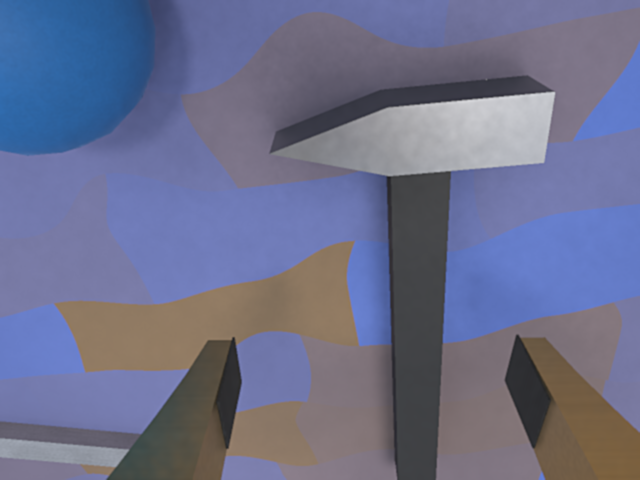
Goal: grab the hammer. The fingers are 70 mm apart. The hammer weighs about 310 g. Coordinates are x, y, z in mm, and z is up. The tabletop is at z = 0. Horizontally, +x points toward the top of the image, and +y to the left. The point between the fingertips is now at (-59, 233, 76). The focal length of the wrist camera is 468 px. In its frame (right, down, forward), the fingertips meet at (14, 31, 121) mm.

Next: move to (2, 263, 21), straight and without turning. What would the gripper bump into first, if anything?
The ball

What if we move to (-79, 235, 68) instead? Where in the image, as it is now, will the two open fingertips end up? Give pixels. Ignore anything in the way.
(239, 387) and (476, 386)

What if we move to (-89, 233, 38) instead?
(263, 340) and (457, 338)

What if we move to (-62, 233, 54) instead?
(251, 313) and (483, 310)
